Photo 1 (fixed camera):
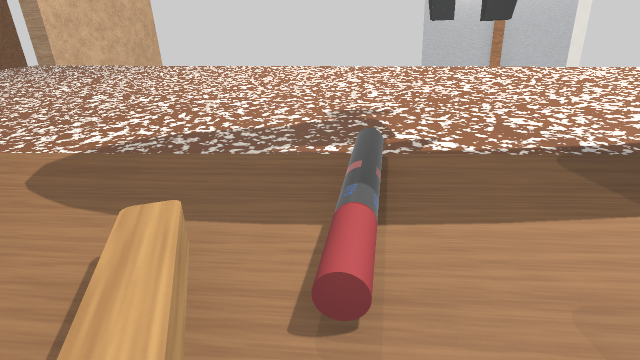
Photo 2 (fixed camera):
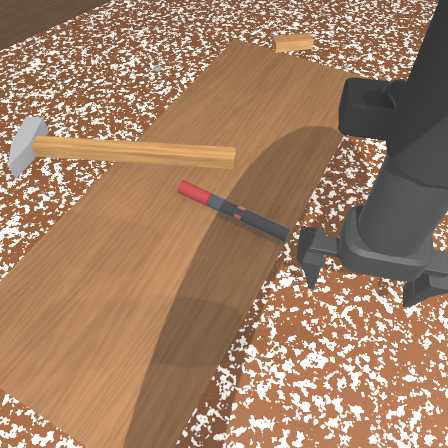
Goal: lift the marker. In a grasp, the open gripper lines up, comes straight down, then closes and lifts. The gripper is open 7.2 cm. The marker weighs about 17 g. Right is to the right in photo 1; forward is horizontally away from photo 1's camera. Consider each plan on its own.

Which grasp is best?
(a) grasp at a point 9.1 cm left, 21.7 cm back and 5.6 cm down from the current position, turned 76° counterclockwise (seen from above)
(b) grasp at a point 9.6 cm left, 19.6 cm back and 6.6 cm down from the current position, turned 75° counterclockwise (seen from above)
(b)

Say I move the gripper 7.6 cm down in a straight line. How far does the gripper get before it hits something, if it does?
About 7.0 cm

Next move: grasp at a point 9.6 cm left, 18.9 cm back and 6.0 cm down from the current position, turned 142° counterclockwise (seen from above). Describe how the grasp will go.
A finger hits the marker on the way in.

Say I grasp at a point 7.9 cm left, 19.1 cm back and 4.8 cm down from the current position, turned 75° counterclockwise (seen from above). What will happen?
The fingers miss it, and close on air.

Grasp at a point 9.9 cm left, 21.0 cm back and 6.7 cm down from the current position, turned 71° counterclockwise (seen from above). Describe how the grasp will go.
A finger hits the hammer on the way in.

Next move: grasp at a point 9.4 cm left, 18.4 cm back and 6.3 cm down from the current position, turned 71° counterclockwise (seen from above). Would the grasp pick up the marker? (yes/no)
yes

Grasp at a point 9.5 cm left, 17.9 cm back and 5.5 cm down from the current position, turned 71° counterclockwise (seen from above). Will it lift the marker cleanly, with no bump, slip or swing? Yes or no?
No

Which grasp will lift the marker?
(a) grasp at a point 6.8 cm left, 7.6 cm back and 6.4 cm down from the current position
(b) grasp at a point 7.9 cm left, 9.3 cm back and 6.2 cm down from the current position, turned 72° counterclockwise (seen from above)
(b)
